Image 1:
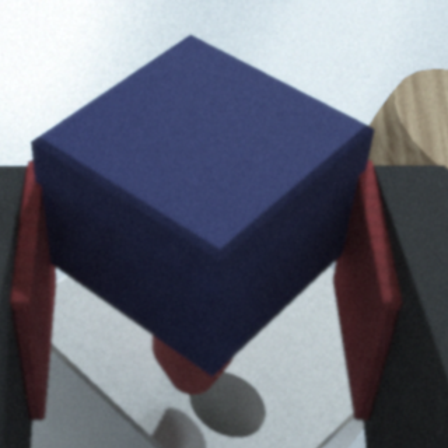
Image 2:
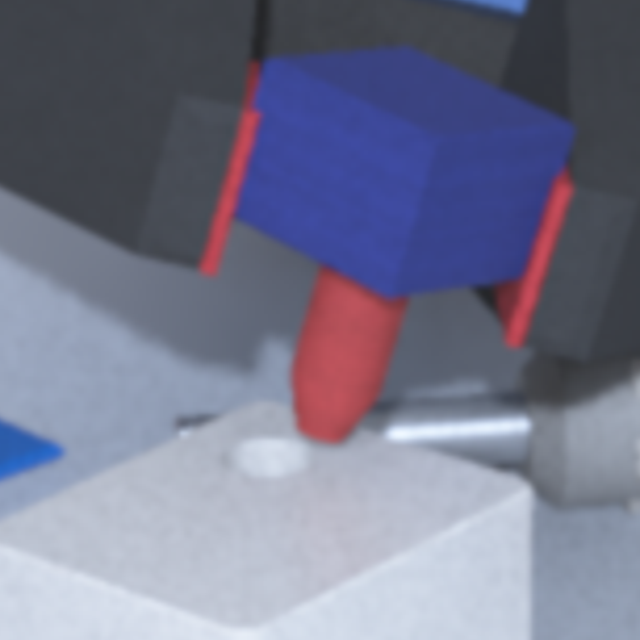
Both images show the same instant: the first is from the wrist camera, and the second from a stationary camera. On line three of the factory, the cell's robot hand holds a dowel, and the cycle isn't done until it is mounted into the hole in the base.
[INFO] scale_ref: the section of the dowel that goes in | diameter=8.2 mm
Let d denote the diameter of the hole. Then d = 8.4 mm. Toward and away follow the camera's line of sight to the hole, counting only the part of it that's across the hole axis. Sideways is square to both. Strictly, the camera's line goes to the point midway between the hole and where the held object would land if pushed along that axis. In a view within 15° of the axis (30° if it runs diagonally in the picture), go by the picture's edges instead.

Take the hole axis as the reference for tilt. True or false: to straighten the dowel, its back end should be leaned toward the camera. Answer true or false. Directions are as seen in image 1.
false

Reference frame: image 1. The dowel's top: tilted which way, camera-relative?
Toward the camera.

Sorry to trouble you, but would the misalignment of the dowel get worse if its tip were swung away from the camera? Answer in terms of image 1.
Yes

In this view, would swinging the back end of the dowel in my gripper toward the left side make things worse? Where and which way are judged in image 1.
Yes

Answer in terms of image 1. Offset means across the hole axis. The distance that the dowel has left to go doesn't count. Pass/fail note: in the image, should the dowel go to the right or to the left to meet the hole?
To the right

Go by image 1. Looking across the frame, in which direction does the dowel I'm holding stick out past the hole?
To the left.
